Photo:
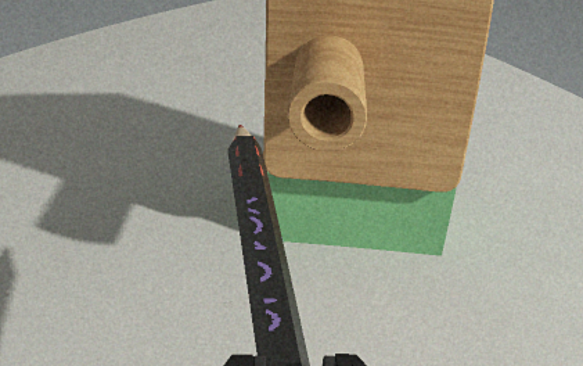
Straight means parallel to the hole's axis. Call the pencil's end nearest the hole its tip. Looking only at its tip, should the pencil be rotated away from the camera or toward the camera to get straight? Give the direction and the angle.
Toward the camera, 2°

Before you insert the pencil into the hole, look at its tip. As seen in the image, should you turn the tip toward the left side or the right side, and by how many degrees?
The right side, 12 degrees

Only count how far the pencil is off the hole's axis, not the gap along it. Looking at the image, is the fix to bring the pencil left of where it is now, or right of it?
The fix is to bring it right.
